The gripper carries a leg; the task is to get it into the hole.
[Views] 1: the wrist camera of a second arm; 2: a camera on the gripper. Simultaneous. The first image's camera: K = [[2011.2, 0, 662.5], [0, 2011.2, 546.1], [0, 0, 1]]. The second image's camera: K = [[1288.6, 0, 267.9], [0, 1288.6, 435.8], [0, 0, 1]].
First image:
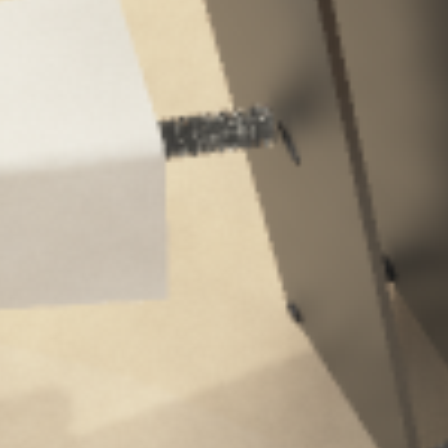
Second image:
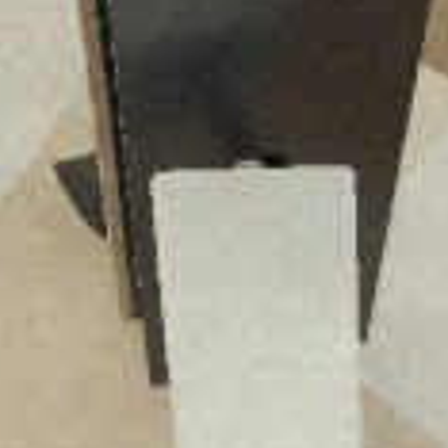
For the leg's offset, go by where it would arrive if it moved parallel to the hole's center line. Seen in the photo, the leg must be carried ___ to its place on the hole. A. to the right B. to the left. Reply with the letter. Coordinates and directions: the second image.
A

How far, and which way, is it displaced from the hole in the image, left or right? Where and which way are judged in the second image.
4.0 mm left

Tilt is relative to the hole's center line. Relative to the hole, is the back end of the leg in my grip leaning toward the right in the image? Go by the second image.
No

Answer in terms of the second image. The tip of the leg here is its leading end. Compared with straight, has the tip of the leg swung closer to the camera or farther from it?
farther
